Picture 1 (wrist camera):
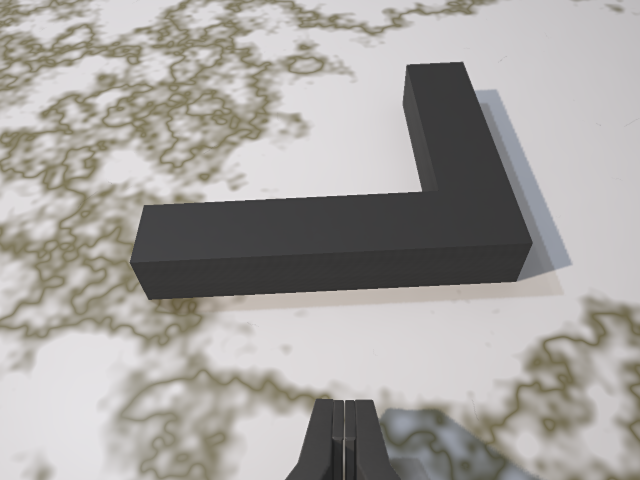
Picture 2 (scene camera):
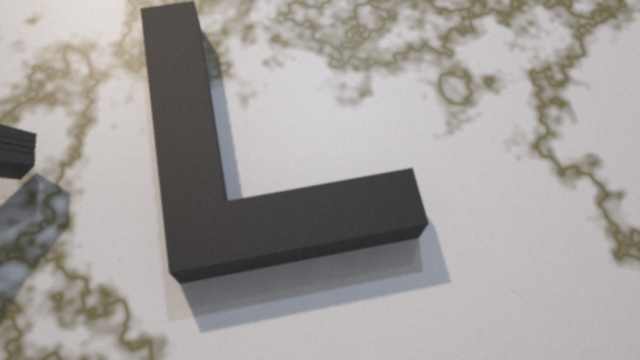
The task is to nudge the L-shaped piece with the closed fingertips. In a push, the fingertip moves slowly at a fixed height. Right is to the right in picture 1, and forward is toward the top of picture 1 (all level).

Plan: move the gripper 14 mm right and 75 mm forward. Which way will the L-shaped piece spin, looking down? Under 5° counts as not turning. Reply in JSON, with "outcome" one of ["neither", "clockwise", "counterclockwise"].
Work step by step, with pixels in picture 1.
The push goes from (344, 430) to (379, 210).
In picture 1, it goes mostly up.
The center of mass is at (380, 199). Projected to the push's height, it's at (380, 191).
The push's line passes through the center of mass.
Pushing up, through the center of mass, slides it with almost no turn.
Answer: {"outcome": "neither"}
